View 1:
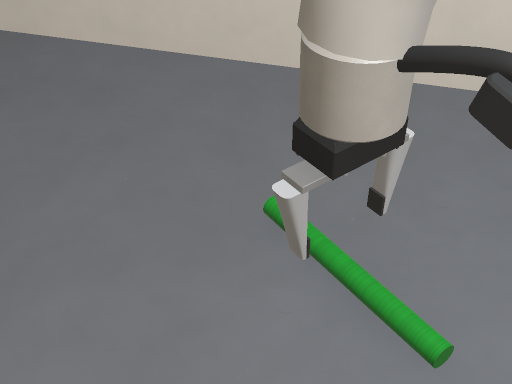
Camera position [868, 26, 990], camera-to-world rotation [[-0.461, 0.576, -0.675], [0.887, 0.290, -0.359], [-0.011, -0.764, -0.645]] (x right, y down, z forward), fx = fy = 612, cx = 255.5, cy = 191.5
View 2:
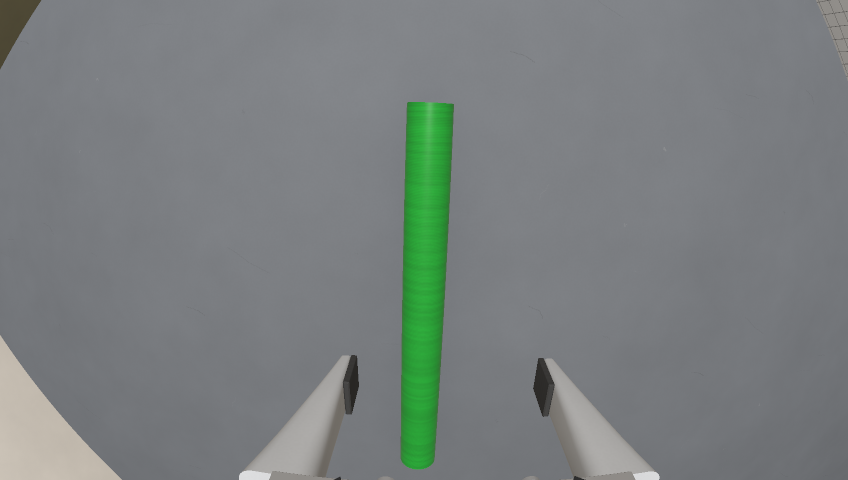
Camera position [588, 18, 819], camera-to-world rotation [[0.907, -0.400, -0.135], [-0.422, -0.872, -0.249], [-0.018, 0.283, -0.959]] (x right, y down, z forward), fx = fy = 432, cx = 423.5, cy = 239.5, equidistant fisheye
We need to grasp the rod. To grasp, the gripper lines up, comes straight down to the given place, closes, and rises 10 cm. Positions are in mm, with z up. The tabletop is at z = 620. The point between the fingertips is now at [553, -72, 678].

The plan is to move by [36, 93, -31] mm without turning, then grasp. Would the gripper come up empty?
Yes.

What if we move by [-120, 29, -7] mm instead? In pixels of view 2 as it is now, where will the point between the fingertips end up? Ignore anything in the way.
[192, 391]
